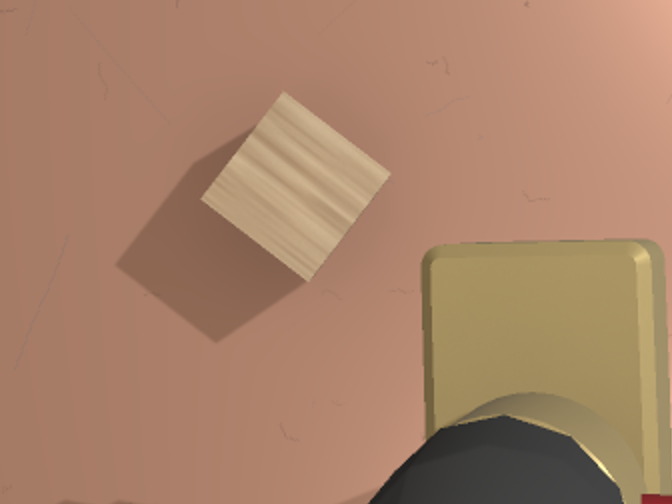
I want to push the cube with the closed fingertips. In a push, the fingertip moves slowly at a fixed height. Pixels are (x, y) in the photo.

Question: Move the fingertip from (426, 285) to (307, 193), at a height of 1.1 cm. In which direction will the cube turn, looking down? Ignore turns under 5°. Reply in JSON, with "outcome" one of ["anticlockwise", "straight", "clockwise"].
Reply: {"outcome": "straight"}
